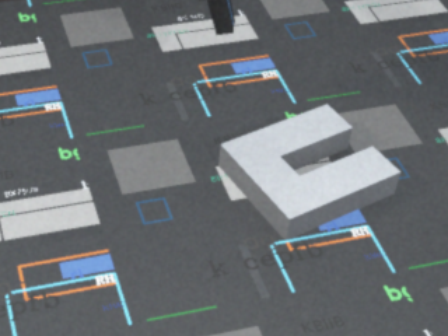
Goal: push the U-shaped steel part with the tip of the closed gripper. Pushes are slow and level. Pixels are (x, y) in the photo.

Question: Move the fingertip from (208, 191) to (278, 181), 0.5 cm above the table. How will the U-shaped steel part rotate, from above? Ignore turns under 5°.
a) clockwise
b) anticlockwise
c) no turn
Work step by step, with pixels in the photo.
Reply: In the photo, it goes mostly right.
The center of mass is at (303, 170). Projected to the push's height, it's at (302, 175).
The push's line passes through the center of mass.
Pushing right, through the center of mass, slides it with almost no turn.
Answer: c
